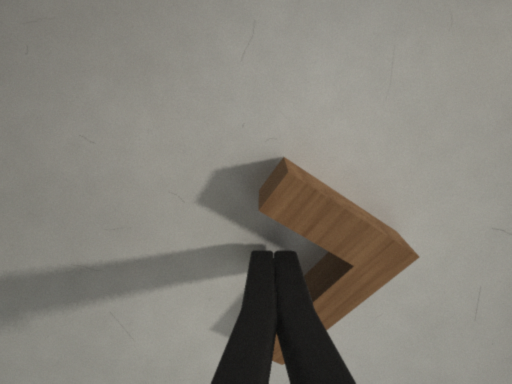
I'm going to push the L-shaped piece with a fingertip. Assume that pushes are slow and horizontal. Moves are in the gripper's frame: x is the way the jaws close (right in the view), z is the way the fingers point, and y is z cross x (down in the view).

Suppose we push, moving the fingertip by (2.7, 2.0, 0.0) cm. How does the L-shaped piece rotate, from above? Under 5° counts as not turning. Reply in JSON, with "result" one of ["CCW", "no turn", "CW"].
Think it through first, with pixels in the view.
The push goes from (273, 265) to (336, 301).
In the view, it goes mostly right.
The center of mass is at (320, 271).
The push's line passes below the center of mass.
Pushing right, below the center of mass, turns it counterclockwise.
Answer: {"result": "CCW"}

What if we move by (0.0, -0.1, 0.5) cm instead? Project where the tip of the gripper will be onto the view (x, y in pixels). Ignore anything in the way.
(272, 254)

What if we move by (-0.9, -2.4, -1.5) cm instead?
(247, 238)
